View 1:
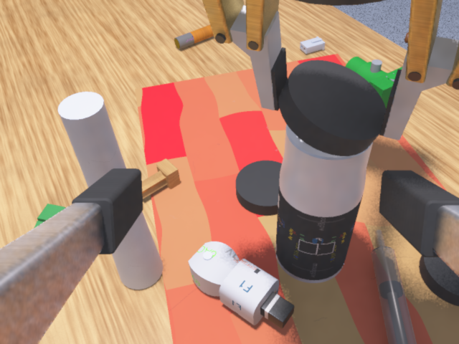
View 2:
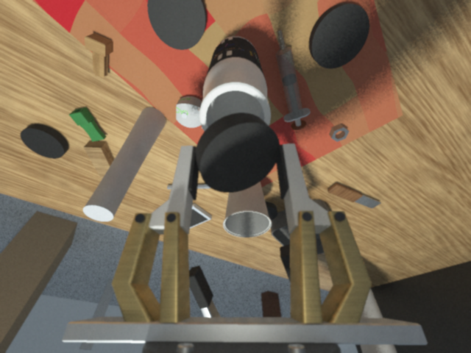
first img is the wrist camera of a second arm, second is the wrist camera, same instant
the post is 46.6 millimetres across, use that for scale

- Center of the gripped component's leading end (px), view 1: (326, 114)
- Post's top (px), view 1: (329, 128)
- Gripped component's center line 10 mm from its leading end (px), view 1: (336, 100)
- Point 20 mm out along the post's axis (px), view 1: (334, 98)
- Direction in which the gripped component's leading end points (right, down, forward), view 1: [-0.28, 0.56, 0.78]
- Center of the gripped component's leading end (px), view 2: (234, 150)
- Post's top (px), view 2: (235, 120)
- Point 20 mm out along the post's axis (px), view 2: (235, 137)
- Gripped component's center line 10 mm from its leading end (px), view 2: (240, 159)
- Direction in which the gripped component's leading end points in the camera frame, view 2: [-0.34, -0.65, 0.68]
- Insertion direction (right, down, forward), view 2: [0.01, -0.71, 0.71]
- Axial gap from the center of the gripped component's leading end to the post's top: 18 mm
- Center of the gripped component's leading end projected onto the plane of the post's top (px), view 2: (234, 135)
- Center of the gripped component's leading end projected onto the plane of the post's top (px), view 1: (322, 141)

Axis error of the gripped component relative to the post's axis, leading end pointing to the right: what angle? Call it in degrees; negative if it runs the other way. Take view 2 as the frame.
-21

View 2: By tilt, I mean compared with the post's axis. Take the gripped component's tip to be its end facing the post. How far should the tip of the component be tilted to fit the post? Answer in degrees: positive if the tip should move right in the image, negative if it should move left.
+21°

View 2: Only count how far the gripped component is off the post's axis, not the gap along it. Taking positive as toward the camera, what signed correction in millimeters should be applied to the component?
+12 mm
